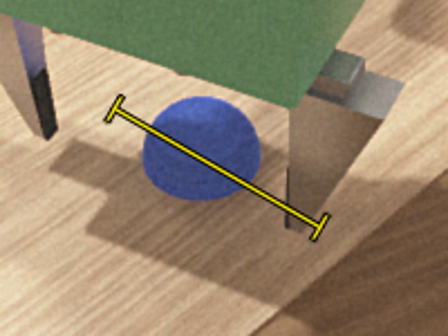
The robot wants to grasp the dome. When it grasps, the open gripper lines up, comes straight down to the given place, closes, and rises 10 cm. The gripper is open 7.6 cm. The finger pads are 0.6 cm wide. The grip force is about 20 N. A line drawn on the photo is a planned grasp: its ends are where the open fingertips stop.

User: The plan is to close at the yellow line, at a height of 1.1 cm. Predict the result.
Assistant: It slips out of the fingers as they lift.
